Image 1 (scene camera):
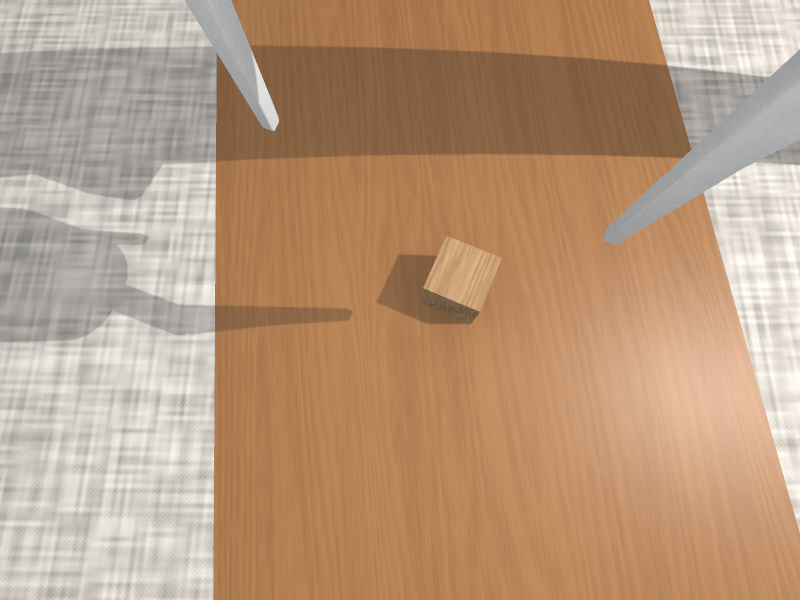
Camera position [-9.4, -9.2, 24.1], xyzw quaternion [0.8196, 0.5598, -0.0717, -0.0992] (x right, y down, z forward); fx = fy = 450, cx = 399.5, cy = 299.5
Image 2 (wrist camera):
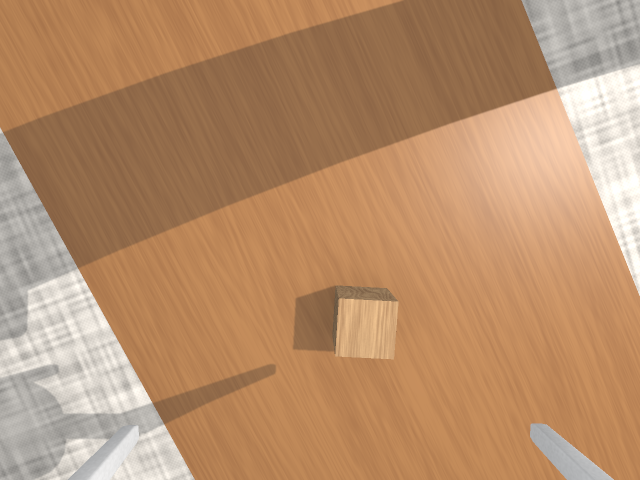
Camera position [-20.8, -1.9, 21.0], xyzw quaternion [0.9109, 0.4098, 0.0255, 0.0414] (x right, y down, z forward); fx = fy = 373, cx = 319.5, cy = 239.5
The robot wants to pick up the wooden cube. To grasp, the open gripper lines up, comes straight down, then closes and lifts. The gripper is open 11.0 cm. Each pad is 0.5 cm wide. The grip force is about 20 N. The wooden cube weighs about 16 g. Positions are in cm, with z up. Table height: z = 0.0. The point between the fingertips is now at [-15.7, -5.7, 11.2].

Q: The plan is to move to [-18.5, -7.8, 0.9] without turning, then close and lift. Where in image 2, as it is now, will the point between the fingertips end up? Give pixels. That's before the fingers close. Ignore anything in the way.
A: [262, 308]

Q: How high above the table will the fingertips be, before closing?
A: 0.9 cm

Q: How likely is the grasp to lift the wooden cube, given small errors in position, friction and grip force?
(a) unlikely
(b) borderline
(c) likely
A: a

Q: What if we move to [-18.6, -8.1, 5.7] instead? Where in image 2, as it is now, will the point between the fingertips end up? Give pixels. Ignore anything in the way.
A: [240, 341]

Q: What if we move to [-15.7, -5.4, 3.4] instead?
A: [331, 331]
